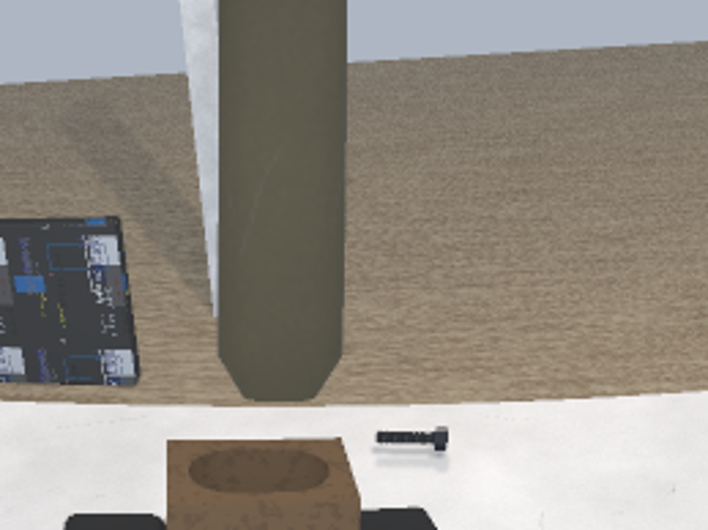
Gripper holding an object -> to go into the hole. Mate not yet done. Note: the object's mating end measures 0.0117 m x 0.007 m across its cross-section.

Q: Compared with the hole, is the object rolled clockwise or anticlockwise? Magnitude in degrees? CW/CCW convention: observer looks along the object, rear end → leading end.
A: Clockwise, 2.5°
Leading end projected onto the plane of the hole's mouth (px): (276, 456)
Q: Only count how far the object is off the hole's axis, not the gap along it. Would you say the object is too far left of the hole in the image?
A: No
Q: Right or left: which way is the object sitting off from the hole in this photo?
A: right
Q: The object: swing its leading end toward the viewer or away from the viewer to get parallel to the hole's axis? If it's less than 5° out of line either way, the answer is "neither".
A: Away
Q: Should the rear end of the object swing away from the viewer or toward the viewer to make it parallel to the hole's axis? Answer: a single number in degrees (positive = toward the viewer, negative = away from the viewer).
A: +7.8
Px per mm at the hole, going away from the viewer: 5.1
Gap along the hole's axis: 6.6 mm
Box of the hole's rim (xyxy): [189, 448, 329, 493]
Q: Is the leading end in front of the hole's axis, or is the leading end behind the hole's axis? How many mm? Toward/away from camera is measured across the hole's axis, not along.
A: Behind, 2.9 mm
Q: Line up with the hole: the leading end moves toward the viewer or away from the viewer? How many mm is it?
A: Toward, 2.9 mm
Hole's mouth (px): (259, 470)
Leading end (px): (279, 395)
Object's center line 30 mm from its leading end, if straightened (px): (288, 79)
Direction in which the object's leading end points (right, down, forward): [0.00, 1.00, 0.03]
